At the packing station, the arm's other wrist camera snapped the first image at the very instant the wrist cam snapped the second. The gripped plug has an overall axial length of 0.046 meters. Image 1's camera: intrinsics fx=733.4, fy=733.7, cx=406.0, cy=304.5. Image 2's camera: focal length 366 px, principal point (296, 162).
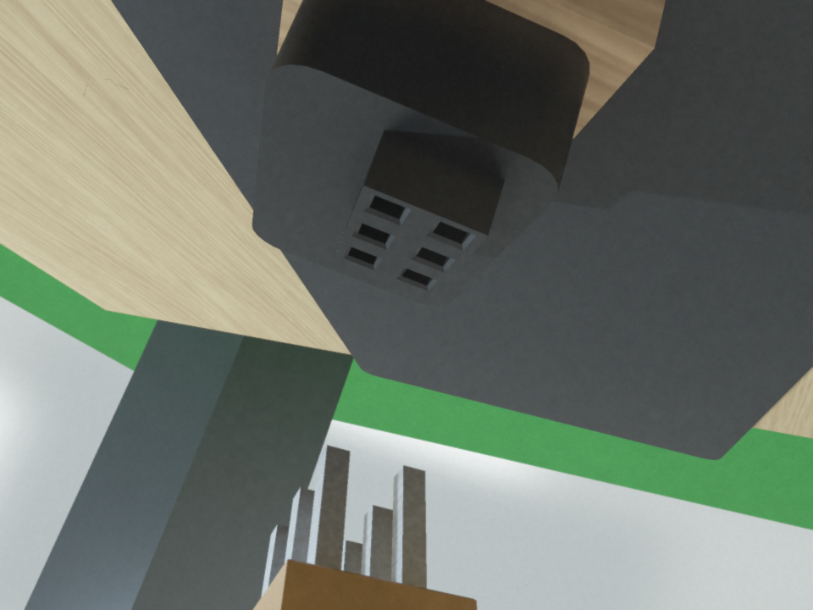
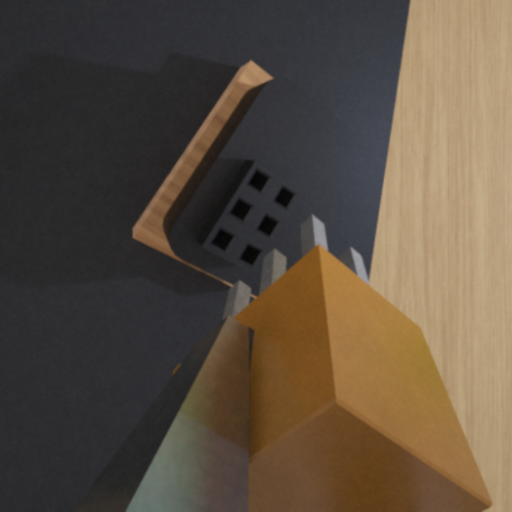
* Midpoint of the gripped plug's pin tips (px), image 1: (343, 504)
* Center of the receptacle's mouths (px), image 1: (402, 247)
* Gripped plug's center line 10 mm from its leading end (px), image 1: (339, 563)
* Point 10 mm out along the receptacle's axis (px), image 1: (386, 295)
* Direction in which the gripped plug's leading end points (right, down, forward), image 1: [0.01, -0.68, 0.73]
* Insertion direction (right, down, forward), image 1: [0.30, -0.89, 0.35]
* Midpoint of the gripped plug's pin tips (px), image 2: (294, 272)
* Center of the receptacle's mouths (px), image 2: (255, 218)
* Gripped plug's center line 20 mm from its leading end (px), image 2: (294, 344)
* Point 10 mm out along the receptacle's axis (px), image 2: (264, 224)
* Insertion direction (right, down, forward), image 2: [-0.42, -0.05, 0.91]
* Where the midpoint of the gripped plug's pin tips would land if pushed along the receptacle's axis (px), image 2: (237, 228)
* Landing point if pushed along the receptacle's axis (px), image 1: (430, 243)

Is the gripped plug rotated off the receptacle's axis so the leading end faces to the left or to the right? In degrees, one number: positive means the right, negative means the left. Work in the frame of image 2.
23

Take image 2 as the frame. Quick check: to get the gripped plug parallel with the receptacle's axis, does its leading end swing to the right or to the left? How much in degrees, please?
Left, 23°

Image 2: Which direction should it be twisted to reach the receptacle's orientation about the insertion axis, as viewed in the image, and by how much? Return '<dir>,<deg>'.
counterclockwise,6

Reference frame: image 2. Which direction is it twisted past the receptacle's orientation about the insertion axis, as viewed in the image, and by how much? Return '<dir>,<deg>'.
clockwise,6

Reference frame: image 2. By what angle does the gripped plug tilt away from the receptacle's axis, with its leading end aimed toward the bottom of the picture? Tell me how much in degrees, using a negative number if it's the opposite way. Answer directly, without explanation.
-19

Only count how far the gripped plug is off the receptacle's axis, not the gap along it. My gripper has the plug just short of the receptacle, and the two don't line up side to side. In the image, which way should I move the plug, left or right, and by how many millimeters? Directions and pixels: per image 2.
Right, 6.6 mm

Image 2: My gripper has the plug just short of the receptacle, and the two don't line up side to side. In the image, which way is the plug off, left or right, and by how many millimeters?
Left, 6.6 mm

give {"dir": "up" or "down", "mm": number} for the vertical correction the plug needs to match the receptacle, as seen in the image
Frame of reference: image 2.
{"dir": "up", "mm": 3.0}

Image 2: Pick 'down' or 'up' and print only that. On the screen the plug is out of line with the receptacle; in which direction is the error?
down

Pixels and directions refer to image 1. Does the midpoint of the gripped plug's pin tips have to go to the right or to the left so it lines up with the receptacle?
Left

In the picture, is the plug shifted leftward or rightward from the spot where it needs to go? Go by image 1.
It's shifted rightward.
